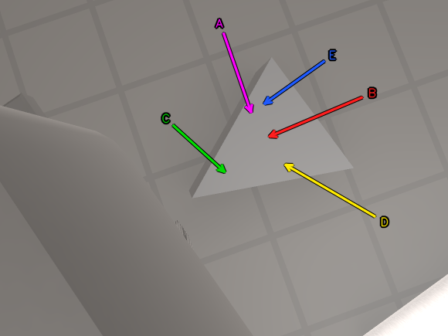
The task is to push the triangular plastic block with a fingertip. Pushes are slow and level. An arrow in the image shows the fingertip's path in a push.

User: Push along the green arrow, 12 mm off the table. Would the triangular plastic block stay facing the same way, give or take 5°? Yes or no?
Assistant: No
